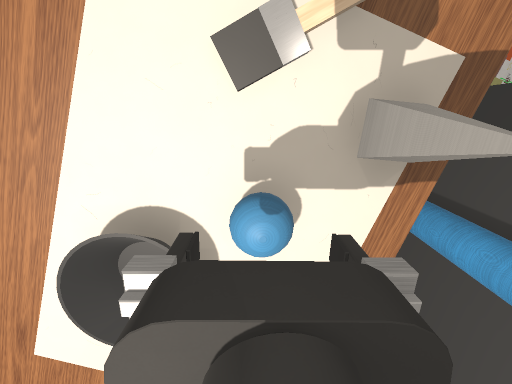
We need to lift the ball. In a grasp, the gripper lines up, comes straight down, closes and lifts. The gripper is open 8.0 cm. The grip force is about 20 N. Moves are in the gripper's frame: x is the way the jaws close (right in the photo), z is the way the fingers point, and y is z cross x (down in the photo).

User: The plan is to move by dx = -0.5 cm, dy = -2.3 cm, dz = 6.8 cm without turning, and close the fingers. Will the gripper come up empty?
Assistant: Yes.

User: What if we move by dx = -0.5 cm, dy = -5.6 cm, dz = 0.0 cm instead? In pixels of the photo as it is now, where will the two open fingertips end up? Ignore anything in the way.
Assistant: (185, 151) and (332, 154)

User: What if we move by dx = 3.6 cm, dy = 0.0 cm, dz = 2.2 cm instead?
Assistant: (257, 230) and (371, 231)

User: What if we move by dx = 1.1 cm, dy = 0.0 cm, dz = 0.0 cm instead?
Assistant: (218, 245) and (348, 247)

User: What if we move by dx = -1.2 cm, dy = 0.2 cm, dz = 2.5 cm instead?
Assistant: (189, 229) and (302, 231)
